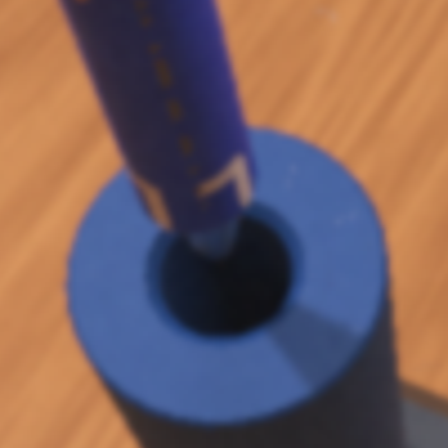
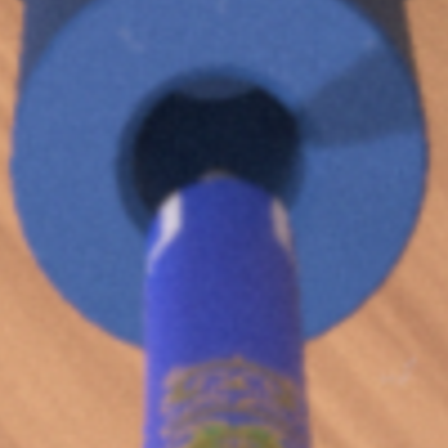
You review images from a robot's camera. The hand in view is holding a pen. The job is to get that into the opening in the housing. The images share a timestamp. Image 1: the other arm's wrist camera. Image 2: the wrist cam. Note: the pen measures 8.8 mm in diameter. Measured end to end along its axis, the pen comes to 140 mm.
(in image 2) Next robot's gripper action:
It's lined up and straight, so guide it straight in.
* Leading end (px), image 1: (222, 263)
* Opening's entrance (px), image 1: (224, 270)
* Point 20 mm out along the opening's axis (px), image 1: (186, 151)
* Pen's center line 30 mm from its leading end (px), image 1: (159, 63)
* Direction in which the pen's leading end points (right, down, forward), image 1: [0.16, 0.28, 0.95]
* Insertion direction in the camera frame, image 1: [0.16, 0.28, 0.95]
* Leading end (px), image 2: (219, 173)
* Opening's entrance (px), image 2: (219, 167)
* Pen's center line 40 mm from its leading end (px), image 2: (226, 406)
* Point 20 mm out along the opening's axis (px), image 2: (223, 275)
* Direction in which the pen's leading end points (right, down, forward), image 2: [0.05, -0.48, 0.88]
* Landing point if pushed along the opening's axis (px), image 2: (218, 166)
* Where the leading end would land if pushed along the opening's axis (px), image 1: (224, 269)
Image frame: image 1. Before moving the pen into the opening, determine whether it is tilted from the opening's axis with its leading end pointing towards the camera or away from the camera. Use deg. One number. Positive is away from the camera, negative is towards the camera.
0
